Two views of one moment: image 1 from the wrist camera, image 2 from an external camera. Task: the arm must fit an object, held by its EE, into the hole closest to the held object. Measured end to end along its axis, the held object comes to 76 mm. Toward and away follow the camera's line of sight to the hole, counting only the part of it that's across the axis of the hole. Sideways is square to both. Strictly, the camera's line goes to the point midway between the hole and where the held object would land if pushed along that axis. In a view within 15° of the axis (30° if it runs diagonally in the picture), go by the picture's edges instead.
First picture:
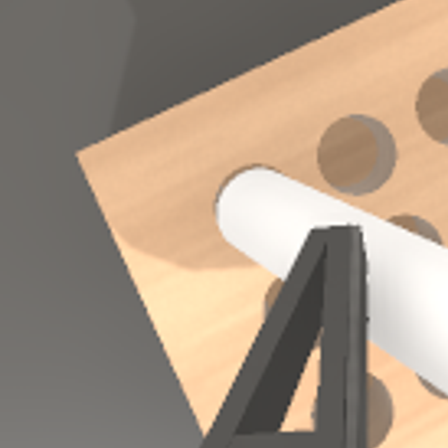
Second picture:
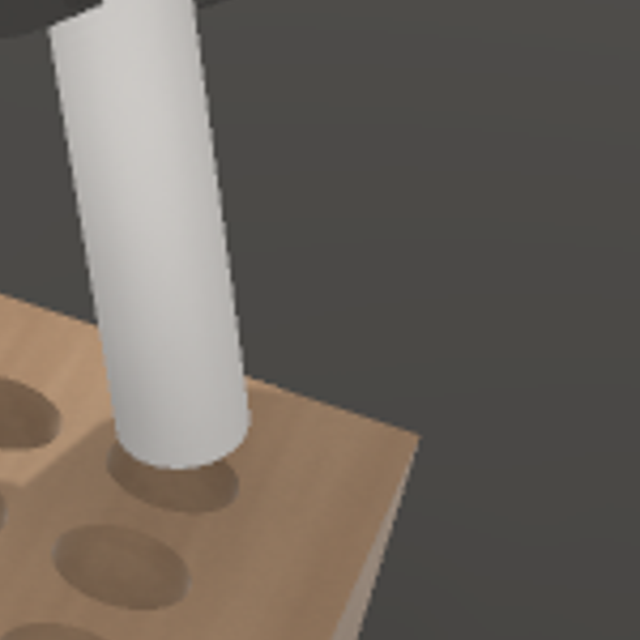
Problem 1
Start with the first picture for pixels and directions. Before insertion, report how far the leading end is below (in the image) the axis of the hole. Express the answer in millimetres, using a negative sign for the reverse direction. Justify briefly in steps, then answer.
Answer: Leading end at (255, 208), hole at (255, 205)
Gap along the axis ≈ 4.4 mm
Pushed straight in, it lands at (255, 206)
Its miss has a component of 1.2 px down in the image
Scale that way ≈ 7.62 px/mm
Offset = 1.2 / 7.62 = 0.2 mm
Answer: 0.2
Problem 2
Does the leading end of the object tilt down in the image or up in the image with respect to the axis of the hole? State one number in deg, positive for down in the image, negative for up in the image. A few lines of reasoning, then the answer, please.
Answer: Leading end at (255, 208)
30 mm back along its center line: (351, 262)
If it were straight, that would be at (254, 230)
The difference has a component of 36.3 px down in the image
At about 9.99 px/mm, that's 36.3 / 9.99 = 3.6 mm
Its back end leans asin(3.6 / 30) = 7° that way, so its leading end points up in the image
Answer: -7
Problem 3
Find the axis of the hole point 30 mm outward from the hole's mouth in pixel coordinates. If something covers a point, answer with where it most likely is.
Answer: (254, 225)
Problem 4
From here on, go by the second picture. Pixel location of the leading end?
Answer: (183, 428)
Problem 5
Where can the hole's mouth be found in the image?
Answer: (172, 473)
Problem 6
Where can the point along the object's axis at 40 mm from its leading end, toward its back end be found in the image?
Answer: (124, 40)
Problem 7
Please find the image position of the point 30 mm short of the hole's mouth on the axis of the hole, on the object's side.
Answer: (256, 162)
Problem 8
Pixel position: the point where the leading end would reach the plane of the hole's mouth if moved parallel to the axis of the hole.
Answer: (171, 472)
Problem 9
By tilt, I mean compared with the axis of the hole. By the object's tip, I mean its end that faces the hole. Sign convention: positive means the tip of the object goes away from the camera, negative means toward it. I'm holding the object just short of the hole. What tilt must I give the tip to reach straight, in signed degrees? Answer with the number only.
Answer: -13
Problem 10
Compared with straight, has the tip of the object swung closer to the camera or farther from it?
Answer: farther
